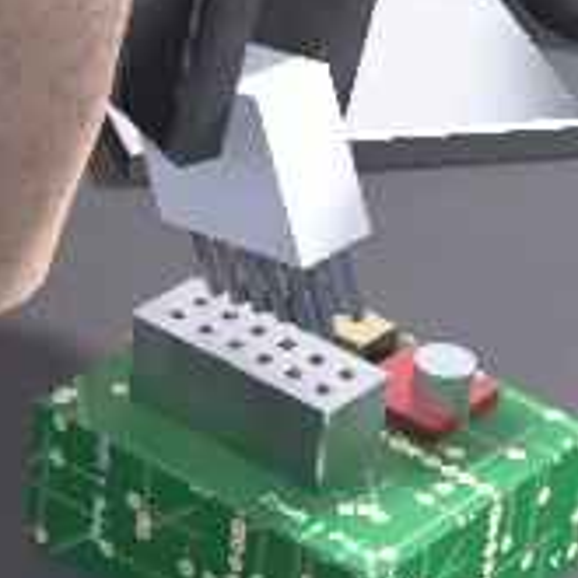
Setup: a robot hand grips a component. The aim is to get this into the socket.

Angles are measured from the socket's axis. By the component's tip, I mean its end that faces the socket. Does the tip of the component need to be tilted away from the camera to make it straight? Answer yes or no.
yes
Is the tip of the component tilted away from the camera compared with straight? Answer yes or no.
no
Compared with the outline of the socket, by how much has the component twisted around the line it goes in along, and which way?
Clockwise, 13°.
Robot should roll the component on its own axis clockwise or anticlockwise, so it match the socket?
anticlockwise
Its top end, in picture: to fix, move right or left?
right
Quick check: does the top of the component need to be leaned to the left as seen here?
No.
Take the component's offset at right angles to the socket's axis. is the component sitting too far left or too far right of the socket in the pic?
too far right
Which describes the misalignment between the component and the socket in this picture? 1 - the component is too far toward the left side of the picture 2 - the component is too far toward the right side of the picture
2
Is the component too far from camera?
No
